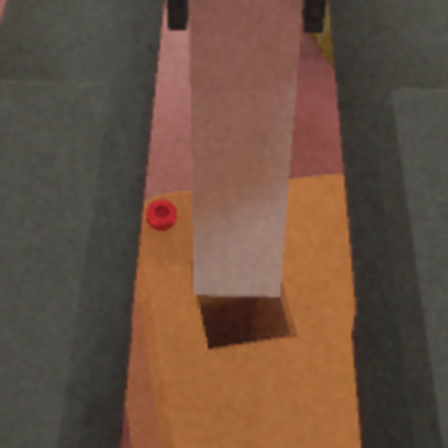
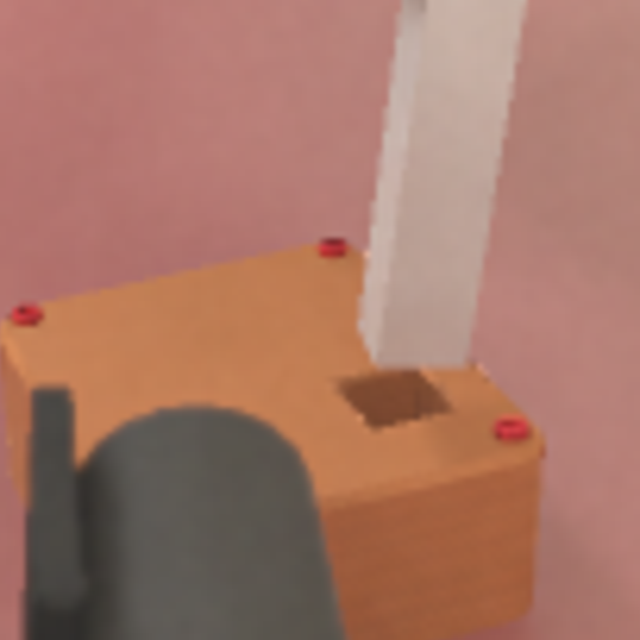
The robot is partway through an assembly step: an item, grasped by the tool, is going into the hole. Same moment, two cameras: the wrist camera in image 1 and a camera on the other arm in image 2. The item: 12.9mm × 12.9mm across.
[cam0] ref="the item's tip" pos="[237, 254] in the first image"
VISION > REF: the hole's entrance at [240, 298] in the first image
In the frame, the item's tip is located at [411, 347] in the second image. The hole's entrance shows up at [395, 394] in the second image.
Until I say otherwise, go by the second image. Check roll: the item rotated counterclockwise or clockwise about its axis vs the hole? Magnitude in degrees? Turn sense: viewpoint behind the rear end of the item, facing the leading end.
Clockwise, 14°
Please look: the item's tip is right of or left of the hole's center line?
Right
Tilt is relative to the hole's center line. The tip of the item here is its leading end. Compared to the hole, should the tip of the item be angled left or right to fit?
Right.
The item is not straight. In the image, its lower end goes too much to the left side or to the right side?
left
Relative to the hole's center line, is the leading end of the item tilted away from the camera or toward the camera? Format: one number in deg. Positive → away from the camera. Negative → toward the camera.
-5
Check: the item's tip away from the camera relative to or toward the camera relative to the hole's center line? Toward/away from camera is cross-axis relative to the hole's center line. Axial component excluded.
Toward
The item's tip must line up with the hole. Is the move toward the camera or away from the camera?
Away
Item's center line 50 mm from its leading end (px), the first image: [244, 33]
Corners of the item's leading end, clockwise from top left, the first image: [198, 215], [278, 217], [280, 296], [194, 295]
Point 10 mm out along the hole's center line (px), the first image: [249, 259]
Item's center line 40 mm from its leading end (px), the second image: [450, 81]
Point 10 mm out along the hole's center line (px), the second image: [396, 336]
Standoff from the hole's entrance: 8.8 mm
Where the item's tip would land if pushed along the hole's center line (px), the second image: [409, 398]
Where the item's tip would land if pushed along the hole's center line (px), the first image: [229, 288]
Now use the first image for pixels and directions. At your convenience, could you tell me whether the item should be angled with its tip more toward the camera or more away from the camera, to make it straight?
Toward
